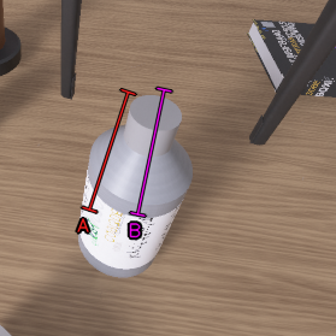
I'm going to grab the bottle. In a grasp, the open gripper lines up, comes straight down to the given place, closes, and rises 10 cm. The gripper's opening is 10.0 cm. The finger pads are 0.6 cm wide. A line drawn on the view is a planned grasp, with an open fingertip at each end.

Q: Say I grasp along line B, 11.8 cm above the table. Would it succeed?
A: Yes.
